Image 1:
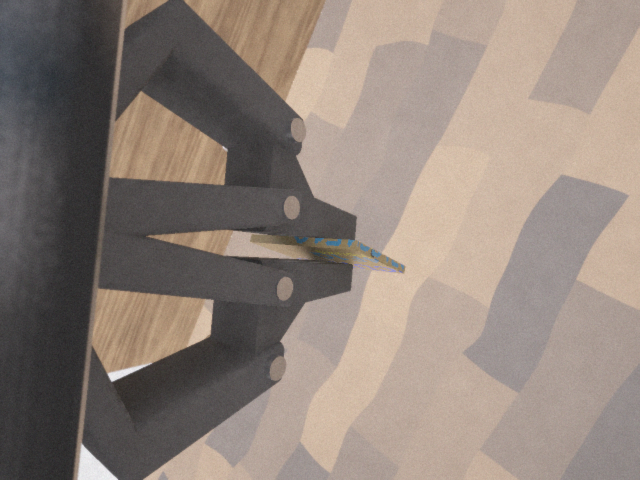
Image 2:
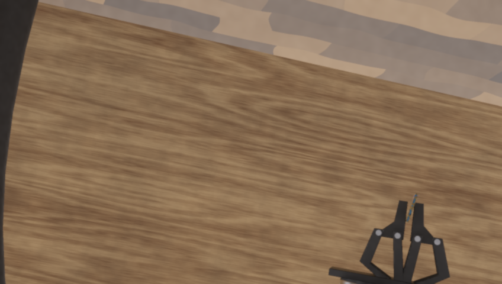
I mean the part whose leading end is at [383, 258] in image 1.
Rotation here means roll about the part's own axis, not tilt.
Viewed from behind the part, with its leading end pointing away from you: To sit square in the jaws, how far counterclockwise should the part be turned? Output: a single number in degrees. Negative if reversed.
-11

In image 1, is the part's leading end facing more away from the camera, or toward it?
Toward
